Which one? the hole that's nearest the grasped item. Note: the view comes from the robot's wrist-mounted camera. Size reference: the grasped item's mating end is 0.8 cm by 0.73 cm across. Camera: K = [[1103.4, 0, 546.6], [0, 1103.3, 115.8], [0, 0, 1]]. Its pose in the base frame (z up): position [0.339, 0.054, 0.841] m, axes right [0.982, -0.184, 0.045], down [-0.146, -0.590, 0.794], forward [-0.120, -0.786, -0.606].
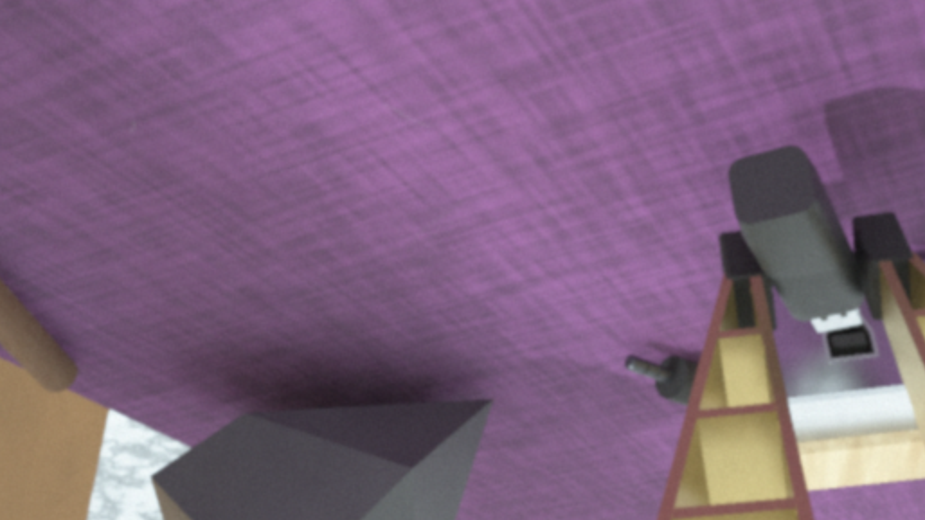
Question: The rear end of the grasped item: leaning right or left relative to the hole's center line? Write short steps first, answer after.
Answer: Leading end at (836, 310)
30 mm back along its center line: (799, 240)
If it were straight, that would be at (840, 227)
The difference has a component of 39.5 px left
At about 6.31 px/mm, that's 39.5 / 6.31 = 6.3 mm
Its rear end leans asin(6.3 / 30) = 12° that way, so its leading end points right
=> Left
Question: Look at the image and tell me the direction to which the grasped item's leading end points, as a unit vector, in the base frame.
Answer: [0.22, -0.97, -0.04]
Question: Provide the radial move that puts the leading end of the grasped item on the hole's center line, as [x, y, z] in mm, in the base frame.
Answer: [2.8, 0.0, -0.7]
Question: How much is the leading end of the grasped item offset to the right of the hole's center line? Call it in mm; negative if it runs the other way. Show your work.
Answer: Leading end at (836, 310), hole at (848, 337)
Gap along the axis ≈ 14.0 mm
Pushed straight in, it lands at (834, 342)
Its miss has a component of 13.6 px left
Scale that way ≈ 5.34 px/mm
Offset = 13.6 / 5.34 = 2.5 mm
=> -2.5
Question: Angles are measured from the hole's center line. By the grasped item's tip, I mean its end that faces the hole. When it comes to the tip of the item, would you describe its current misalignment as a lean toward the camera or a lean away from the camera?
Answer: Away
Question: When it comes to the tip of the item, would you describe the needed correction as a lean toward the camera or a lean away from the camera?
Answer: Toward
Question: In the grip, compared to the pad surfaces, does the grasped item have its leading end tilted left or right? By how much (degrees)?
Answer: Right, 13°
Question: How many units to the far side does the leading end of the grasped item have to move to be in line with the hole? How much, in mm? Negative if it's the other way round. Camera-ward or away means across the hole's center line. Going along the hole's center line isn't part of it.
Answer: +1.4
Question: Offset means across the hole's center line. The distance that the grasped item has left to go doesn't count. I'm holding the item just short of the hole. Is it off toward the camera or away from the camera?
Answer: It's off toward the camera.
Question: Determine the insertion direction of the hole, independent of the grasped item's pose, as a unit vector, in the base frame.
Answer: [0.00, -1.00, 0.00]
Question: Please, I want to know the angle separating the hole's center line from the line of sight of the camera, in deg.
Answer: 25°
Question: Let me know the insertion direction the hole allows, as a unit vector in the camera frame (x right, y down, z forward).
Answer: [0.18, 0.59, 0.79]
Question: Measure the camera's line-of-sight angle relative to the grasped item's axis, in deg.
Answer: 24°
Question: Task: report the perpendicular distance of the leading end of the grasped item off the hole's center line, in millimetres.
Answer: 2.9 mm
